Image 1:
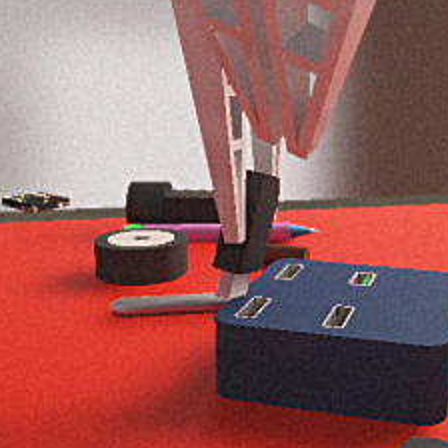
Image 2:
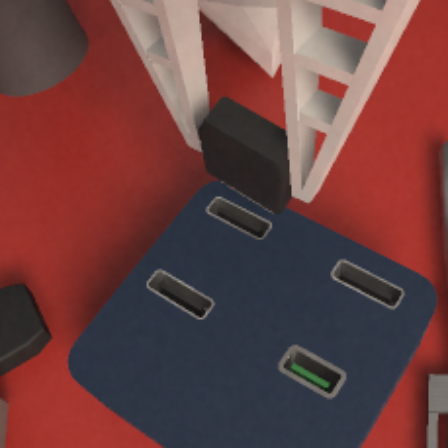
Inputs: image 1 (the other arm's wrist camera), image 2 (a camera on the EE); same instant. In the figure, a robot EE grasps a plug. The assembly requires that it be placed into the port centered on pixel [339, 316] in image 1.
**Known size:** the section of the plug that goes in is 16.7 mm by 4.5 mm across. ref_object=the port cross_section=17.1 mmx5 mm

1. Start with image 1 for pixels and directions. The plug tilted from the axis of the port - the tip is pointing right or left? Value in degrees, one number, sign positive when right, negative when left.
-14
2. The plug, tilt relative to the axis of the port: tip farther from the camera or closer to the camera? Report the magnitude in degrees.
closer, 10 deg
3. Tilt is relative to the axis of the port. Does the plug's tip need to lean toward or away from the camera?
It needs to lean away from the camera.
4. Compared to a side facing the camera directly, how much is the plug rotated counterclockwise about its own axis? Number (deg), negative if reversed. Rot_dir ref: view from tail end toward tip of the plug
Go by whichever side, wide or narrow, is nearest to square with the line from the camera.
-18
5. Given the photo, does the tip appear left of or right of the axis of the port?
left
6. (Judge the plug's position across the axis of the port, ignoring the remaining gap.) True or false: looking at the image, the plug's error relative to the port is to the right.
False
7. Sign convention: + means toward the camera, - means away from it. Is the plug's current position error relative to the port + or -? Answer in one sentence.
The error is -.
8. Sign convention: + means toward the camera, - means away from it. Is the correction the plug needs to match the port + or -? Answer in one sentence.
The correction is +.
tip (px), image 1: [230, 295]
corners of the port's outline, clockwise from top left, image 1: [337, 305], [353, 307], [341, 327], [323, 325]
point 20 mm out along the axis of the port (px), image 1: [340, 249]
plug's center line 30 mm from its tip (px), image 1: [255, 197]
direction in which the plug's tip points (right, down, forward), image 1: [-0.24, 0.97, 0.03]
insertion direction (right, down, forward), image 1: [-0.02, 0.98, 0.21]
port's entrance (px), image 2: [179, 294]
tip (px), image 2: [251, 190]
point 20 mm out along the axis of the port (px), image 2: [161, 254]
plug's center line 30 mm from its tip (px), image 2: [250, 143]
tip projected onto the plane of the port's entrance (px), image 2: [252, 197]
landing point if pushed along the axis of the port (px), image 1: [230, 305]
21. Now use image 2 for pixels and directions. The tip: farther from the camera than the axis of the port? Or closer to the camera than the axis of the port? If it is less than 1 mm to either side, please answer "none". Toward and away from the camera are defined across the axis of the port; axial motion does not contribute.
farther
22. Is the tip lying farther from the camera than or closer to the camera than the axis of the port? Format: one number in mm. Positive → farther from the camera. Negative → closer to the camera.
+22
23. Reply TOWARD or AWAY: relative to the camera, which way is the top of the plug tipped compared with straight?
TOWARD
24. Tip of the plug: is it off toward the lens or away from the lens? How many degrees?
Away from the lens, 17°
